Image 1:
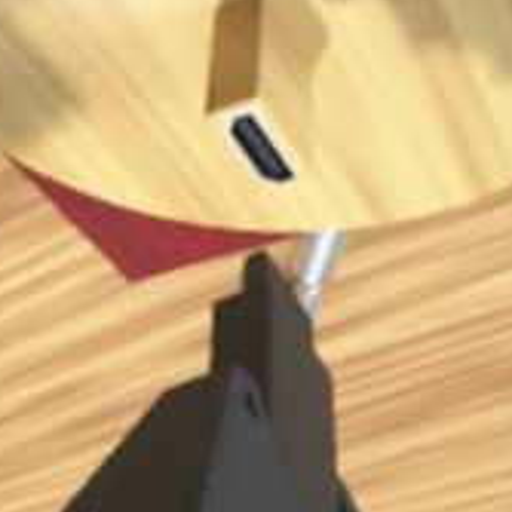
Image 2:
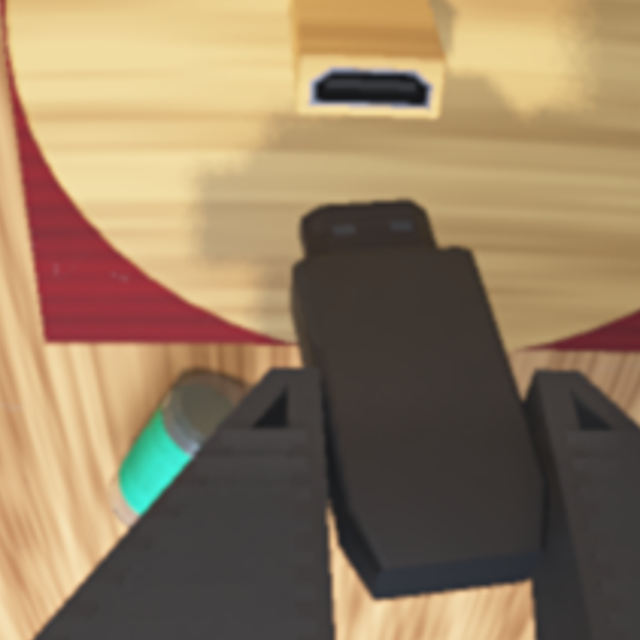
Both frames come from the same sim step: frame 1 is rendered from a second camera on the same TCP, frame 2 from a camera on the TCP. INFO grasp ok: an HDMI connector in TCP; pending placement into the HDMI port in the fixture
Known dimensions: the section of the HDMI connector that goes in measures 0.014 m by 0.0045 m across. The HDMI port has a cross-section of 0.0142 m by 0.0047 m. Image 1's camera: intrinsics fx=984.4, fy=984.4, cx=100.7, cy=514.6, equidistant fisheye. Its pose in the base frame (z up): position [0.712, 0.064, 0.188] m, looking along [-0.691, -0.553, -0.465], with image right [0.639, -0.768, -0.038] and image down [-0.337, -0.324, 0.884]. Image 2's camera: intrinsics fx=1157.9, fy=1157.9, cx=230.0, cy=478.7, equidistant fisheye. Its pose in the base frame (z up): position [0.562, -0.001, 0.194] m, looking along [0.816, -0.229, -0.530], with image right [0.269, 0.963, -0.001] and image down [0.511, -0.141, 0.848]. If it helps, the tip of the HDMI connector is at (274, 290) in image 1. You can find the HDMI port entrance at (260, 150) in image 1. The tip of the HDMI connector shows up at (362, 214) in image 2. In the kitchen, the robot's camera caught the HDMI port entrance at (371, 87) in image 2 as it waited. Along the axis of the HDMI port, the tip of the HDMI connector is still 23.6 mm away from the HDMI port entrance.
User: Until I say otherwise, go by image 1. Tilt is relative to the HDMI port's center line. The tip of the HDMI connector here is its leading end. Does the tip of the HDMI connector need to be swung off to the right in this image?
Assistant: Yes.
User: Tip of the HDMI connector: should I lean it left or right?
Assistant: Right.
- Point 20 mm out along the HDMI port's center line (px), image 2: (388, 183)
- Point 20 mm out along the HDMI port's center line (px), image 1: (253, 257)
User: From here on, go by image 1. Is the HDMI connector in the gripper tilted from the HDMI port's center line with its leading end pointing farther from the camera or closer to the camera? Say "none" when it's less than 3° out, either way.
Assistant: Farther
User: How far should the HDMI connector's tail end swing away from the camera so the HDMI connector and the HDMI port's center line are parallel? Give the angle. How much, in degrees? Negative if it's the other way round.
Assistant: 10
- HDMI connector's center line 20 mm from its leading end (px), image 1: (275, 408)
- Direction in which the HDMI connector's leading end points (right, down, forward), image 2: [-0.12, -0.84, 0.52]
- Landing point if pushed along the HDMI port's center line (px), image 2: (346, 98)
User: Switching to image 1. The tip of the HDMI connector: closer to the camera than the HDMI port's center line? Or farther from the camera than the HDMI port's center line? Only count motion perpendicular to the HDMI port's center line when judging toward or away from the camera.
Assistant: Farther
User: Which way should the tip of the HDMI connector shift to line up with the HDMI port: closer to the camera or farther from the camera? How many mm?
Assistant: Closer, 1.9 mm
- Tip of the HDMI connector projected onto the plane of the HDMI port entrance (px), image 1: (279, 161)
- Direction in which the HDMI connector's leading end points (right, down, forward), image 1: [0.11, -0.83, 0.55]
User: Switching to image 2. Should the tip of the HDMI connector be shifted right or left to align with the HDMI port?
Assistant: Right
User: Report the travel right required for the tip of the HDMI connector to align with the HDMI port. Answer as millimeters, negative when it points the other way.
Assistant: 3.3
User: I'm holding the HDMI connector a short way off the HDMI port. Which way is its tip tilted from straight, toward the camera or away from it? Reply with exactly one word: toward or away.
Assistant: toward
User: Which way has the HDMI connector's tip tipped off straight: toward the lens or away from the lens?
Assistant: Toward the lens, by 8°.
